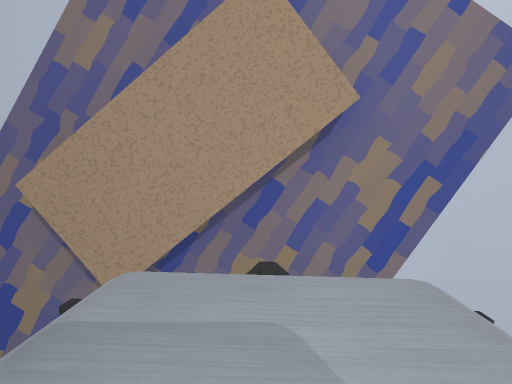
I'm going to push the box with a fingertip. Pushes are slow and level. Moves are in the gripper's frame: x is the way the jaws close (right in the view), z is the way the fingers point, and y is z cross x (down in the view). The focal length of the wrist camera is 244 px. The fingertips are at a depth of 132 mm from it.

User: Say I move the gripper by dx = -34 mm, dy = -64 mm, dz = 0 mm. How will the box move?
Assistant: It slides, and turns counterclockwise by about 5° (seen from above).

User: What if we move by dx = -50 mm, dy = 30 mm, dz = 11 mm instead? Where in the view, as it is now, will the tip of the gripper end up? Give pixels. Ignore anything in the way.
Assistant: [182, 310]

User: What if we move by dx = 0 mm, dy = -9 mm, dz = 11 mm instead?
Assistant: [267, 247]

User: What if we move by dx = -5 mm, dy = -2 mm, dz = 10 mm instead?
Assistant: [258, 259]
